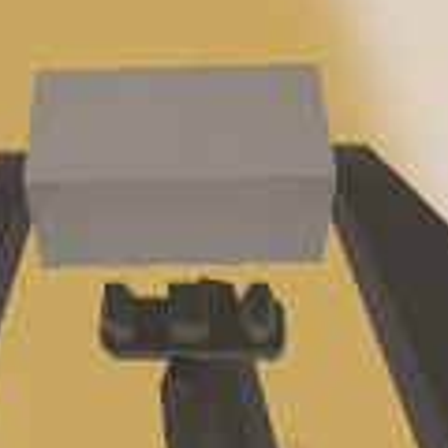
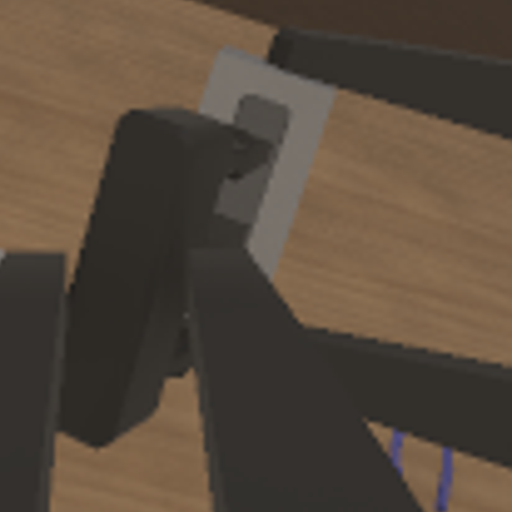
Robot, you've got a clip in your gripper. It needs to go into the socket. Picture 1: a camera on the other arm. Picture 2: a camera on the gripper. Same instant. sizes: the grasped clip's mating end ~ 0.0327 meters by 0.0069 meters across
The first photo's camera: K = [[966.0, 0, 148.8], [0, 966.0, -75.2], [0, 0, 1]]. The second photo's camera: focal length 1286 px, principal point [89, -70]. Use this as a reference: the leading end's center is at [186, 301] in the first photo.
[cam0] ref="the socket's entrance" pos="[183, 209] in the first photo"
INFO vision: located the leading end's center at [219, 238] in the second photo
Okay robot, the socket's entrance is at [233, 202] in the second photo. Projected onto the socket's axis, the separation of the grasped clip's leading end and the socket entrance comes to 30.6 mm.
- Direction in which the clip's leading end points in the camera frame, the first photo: [-0.08, -0.53, -0.84]
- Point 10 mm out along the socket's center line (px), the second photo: [229, 213]
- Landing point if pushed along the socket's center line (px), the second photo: [232, 202]
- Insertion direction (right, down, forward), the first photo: [-0.04, -0.74, -0.67]

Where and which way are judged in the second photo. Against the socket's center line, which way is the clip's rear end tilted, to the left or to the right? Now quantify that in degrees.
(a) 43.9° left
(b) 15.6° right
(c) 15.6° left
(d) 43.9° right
c

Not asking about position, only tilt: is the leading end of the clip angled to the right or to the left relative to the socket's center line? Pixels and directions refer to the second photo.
Right
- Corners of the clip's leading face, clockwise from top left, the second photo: [226, 124], [274, 141], [212, 354], [166, 333]

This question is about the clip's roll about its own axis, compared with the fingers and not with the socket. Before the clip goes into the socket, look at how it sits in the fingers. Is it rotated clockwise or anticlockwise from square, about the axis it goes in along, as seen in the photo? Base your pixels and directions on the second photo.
It's rotated clockwise from square.
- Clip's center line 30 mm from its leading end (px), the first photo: [193, 331]
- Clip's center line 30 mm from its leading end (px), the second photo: [129, 272]

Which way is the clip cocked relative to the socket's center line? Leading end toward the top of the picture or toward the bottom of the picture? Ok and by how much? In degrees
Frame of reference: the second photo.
Down, 2.5°

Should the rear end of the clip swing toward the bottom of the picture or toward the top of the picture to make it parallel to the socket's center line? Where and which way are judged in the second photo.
Down
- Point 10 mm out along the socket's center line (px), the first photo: [184, 242]

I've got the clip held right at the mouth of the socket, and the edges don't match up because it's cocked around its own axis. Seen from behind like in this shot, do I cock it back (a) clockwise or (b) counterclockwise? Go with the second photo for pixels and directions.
a

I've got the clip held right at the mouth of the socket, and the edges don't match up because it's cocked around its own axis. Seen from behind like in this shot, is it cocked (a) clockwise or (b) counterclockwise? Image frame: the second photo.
b
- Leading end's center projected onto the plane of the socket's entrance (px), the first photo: [183, 208]
